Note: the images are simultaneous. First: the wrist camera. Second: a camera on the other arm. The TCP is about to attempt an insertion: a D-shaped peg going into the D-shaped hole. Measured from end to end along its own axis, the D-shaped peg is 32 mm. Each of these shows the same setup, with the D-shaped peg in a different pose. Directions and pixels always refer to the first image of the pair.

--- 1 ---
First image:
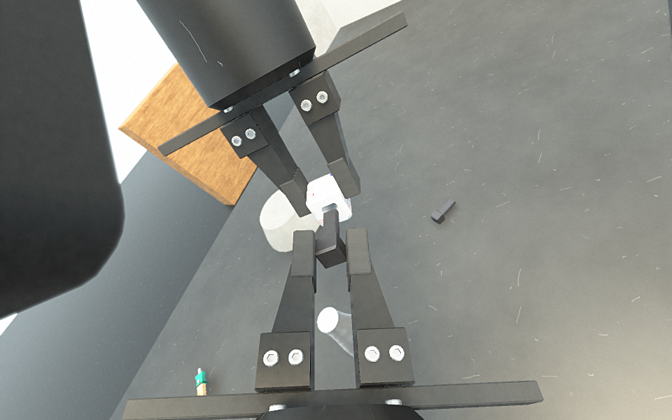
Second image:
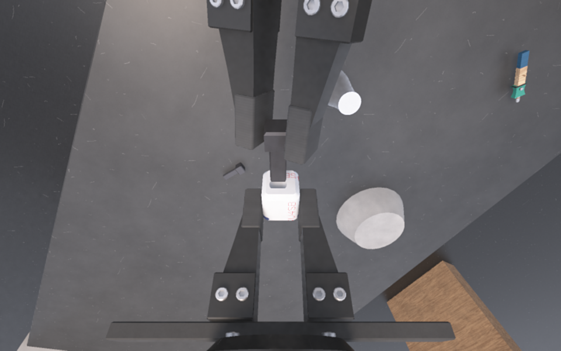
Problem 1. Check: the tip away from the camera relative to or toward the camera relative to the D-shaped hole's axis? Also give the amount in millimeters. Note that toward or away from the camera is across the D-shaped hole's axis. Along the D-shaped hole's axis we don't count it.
Away, 1.3 mm

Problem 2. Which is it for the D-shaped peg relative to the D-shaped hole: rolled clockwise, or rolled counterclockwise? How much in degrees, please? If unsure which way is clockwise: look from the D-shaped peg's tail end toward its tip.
Counterclockwise, 0.9°

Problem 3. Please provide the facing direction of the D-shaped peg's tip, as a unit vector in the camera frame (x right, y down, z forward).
[-0.01, -0.61, 0.79]

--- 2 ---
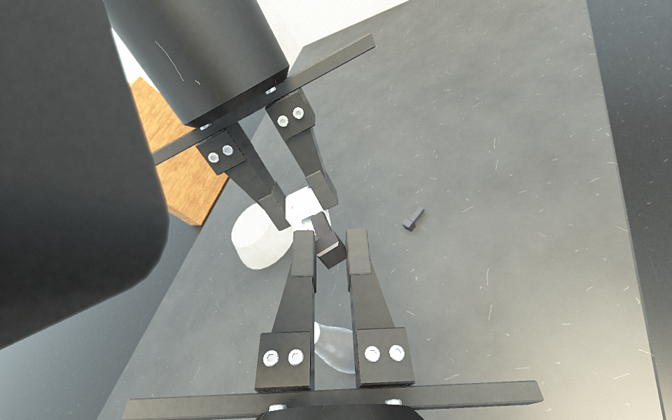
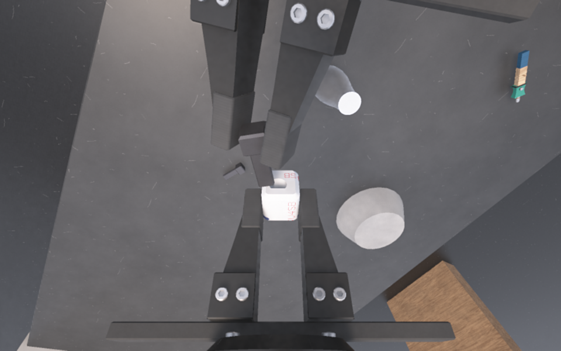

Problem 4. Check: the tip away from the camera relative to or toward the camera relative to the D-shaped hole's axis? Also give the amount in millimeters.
Toward, 3.9 mm

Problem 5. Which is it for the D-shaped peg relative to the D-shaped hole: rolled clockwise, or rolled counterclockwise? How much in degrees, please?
Counterclockwise, 2.6°

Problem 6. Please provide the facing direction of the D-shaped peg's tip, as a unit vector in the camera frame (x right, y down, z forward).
[-0.27, -0.54, 0.80]
